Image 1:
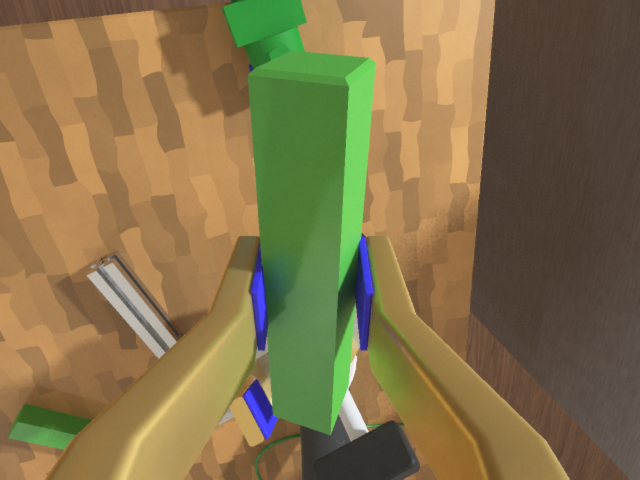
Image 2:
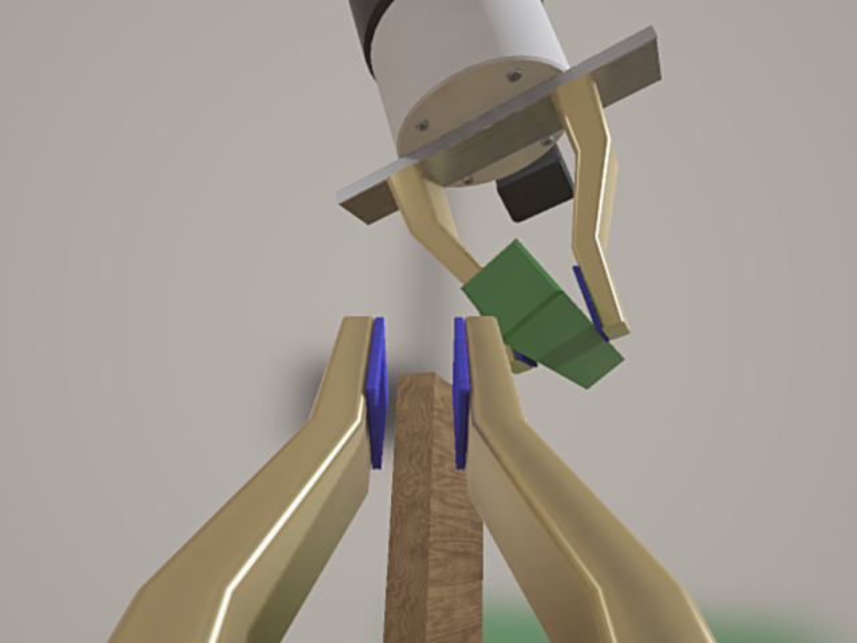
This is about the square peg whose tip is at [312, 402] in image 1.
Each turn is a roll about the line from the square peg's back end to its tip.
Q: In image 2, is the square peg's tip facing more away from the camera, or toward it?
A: Toward

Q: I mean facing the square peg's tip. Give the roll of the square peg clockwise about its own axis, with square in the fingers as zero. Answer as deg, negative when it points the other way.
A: -20
